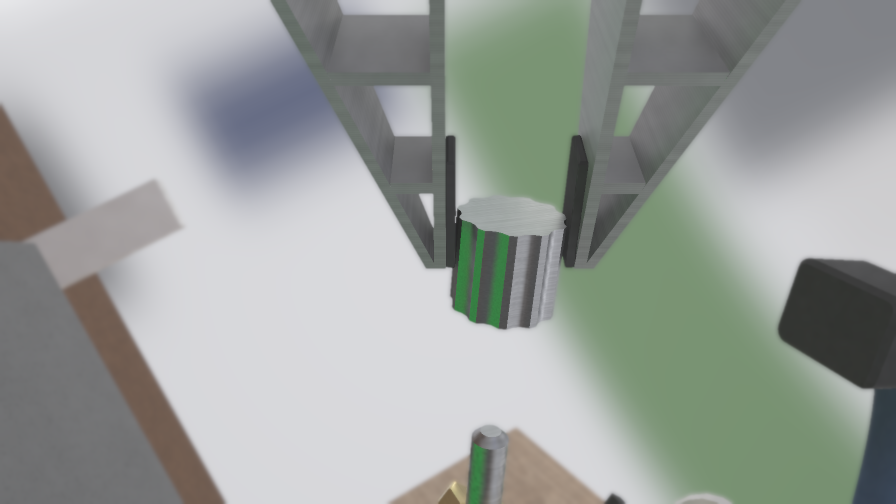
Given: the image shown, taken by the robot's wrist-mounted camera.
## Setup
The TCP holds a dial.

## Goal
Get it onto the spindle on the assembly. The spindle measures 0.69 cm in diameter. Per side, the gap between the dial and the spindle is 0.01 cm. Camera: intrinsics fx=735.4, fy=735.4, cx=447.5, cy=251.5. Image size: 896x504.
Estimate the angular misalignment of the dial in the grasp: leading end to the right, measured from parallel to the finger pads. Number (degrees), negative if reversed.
-4.2
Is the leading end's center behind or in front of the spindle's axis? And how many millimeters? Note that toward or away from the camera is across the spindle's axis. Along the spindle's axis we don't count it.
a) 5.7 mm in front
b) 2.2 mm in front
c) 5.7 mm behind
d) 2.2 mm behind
c
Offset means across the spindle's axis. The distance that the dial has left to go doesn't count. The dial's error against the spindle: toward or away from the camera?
Away
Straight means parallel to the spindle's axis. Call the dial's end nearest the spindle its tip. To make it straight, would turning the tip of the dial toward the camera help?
Yes
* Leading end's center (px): [502, 302]
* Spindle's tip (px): [490, 430]
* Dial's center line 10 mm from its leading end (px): [508, 251]
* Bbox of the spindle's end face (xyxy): [480, 424, 501, 437]
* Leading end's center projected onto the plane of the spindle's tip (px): [491, 412]
